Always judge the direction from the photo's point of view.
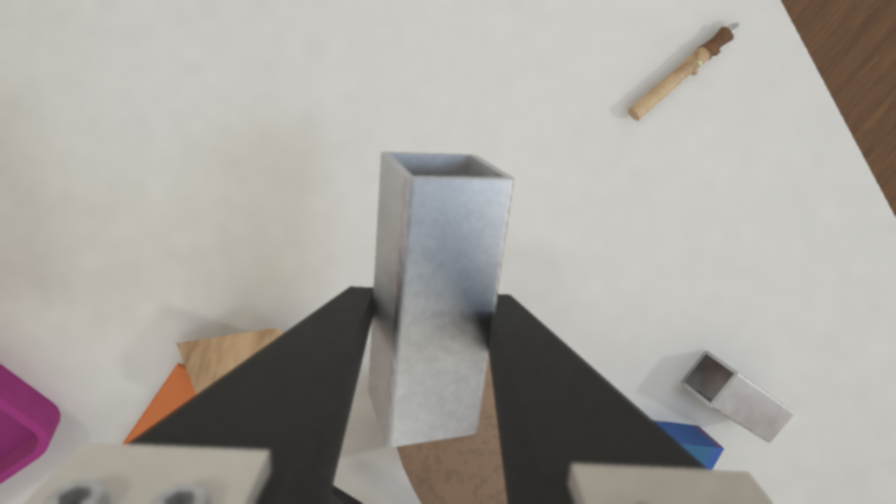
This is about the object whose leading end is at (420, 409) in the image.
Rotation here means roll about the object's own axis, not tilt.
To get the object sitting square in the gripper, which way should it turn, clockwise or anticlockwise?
Clockwise
